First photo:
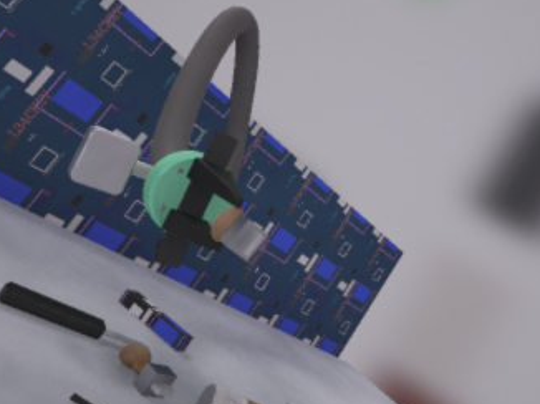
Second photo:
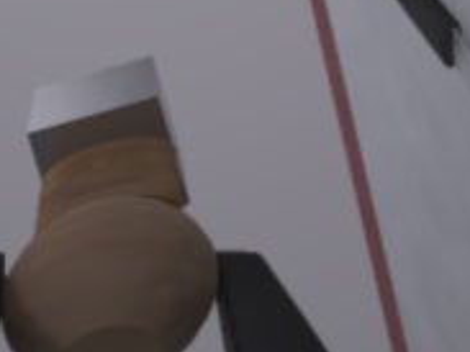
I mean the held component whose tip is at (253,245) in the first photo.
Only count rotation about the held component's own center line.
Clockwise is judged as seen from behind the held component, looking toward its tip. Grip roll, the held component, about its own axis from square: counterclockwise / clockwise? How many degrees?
16° counterclockwise
